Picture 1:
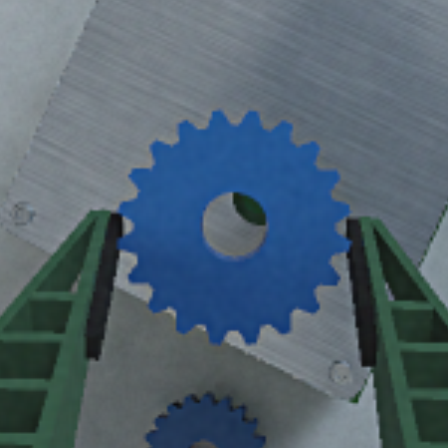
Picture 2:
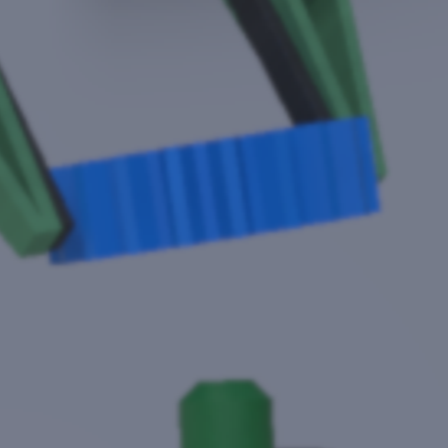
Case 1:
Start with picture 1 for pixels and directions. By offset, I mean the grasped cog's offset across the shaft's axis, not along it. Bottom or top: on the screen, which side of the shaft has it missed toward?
bottom
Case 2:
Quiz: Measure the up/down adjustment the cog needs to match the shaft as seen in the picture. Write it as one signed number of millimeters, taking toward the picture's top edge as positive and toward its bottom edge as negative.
+3.7 mm
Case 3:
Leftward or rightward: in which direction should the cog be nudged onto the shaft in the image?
Rightward
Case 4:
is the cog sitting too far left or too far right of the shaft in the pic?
too far left
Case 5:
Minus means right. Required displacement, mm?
-1.9 mm
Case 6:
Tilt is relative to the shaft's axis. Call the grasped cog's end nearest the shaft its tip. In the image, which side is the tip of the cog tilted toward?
Left
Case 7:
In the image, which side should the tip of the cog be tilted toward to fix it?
Right
